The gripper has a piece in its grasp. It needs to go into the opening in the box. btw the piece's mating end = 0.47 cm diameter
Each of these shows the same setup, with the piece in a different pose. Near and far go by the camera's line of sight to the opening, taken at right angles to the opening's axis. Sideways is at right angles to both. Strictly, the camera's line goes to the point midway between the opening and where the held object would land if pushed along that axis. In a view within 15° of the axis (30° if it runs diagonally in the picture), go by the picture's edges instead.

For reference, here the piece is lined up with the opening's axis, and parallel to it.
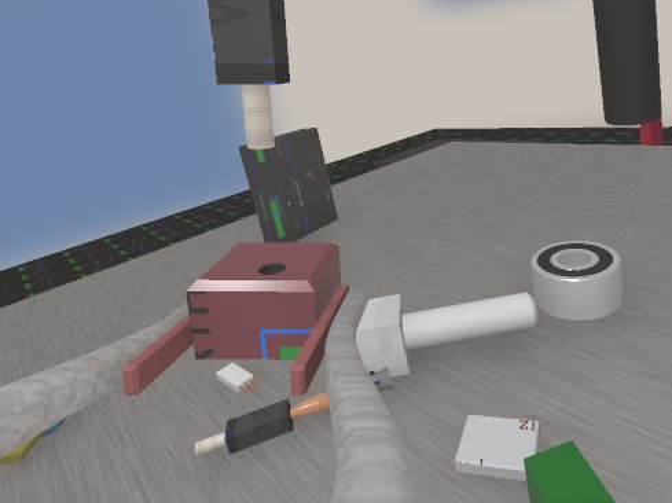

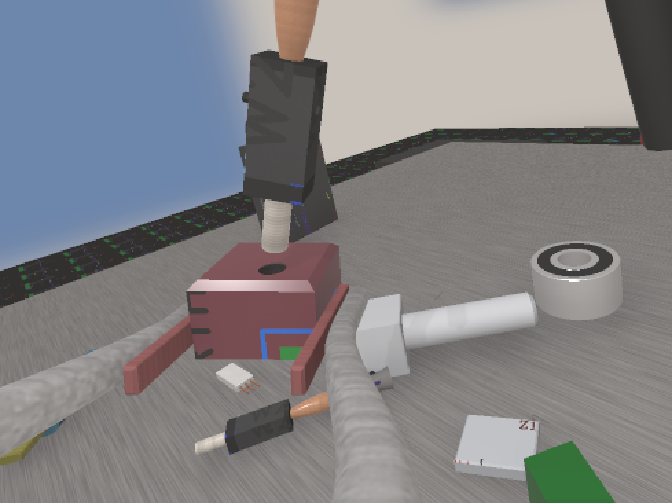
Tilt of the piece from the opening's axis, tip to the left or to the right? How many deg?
left, 8.2°
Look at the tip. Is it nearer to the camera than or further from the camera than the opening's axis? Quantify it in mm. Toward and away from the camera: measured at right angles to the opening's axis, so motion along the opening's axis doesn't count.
nearer, 3.1 mm

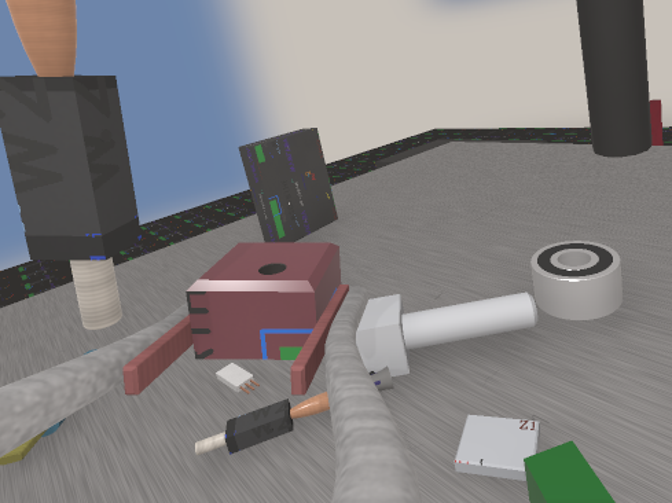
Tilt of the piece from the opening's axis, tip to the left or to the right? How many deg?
left, 0.2°
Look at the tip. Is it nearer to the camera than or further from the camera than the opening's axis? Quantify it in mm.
nearer, 11.3 mm

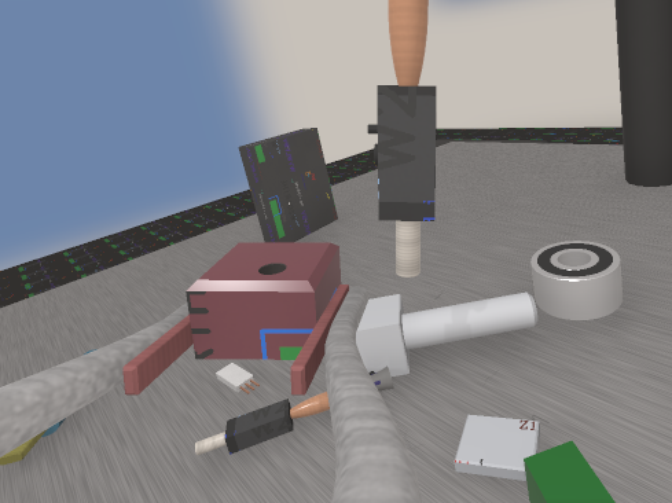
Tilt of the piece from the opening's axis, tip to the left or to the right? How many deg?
left, 1.4°
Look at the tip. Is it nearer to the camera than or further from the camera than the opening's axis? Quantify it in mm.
nearer, 8.3 mm

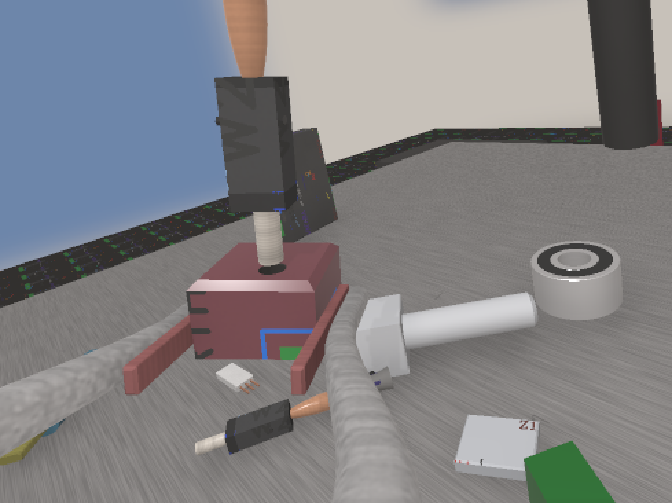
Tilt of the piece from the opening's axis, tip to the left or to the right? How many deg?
right, 0.4°
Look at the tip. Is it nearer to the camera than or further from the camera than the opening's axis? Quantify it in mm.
further, 0.1 mm

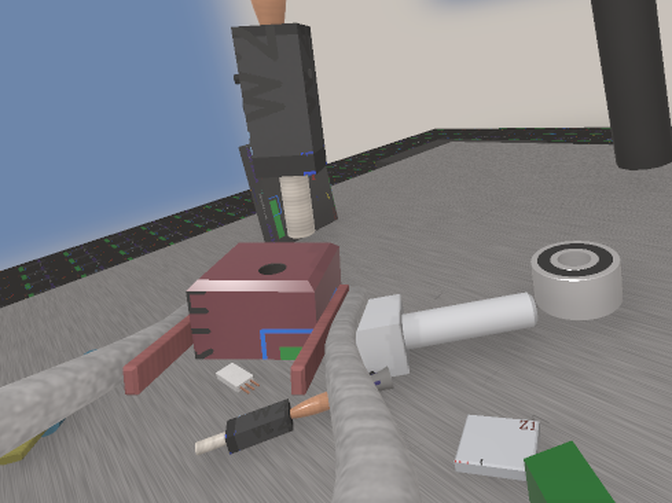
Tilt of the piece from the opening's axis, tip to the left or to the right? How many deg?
right, 3.4°
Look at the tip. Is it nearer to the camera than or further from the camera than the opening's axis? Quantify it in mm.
nearer, 8.7 mm

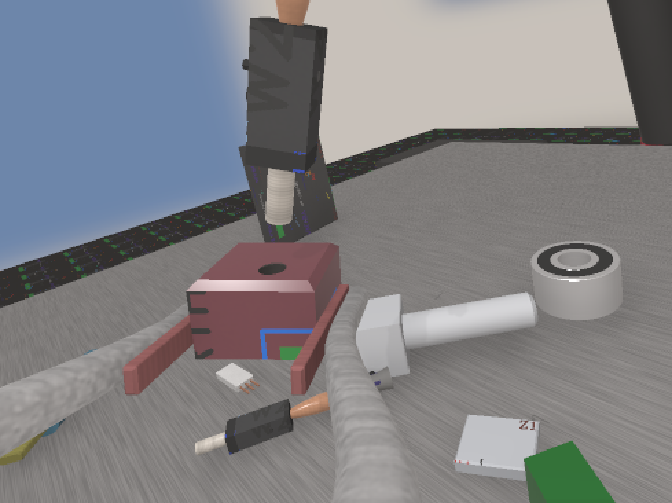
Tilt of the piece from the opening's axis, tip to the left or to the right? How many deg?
left, 7.0°
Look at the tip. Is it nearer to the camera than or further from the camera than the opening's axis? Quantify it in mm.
nearer, 3.2 mm

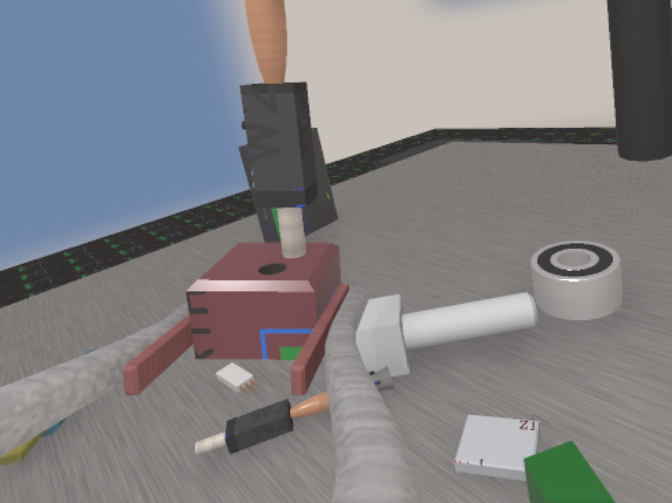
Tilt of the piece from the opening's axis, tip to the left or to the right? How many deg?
right, 1.9°
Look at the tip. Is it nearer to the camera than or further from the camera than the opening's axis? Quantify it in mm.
further, 5.3 mm
